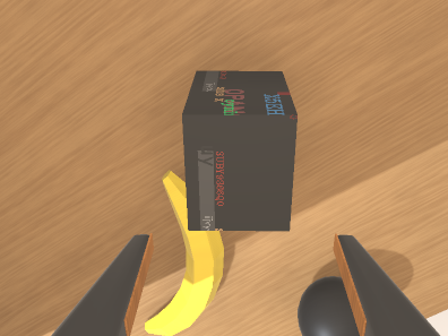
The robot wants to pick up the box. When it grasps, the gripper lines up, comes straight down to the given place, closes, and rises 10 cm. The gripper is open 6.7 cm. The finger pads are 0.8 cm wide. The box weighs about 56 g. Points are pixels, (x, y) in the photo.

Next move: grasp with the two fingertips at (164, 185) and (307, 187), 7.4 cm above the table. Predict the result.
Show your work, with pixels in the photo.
Way in: clear.
Between the pads: nothing. They close 0.6 cm short of it.
Answer: The fingers miss it, and close on air.
